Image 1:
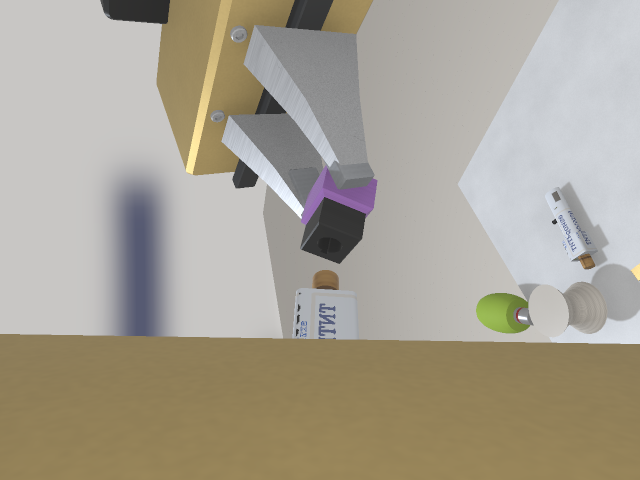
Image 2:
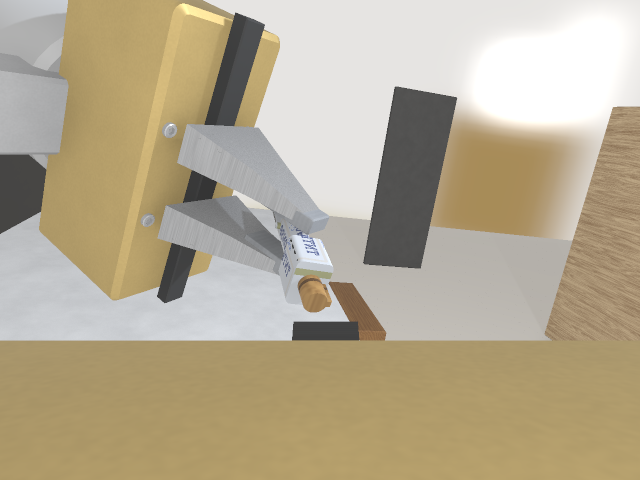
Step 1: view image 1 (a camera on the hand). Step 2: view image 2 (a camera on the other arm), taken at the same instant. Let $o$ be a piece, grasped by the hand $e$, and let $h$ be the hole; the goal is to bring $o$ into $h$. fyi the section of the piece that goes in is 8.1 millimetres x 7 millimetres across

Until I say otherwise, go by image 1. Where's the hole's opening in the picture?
(329, 245)
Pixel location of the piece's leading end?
(325, 278)
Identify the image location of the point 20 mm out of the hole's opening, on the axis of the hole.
(317, 307)
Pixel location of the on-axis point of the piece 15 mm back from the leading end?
(325, 325)
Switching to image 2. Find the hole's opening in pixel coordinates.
(325, 338)
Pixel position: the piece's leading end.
(315, 303)
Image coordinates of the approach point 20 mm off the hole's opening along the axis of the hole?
(325, 284)
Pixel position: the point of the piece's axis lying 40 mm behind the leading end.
(291, 230)
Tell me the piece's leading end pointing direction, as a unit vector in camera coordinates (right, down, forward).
[0.23, 0.50, -0.84]
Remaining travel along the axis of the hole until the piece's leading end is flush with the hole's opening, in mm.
13 mm
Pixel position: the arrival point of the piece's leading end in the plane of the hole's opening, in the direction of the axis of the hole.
(314, 338)
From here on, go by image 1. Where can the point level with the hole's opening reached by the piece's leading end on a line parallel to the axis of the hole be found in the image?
(333, 240)
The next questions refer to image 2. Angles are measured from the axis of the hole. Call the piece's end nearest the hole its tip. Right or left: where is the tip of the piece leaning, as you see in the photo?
right
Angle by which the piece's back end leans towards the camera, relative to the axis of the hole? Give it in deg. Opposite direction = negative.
-4
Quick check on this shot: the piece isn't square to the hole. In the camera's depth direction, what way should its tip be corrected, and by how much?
Away from the camera, 4°
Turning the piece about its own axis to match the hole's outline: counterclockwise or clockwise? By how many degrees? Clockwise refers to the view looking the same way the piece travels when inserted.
clockwise, 19 deg
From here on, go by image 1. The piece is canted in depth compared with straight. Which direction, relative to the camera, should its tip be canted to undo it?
Toward the camera
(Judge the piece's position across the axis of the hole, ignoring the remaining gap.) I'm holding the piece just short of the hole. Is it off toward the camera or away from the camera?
It's off toward the camera.
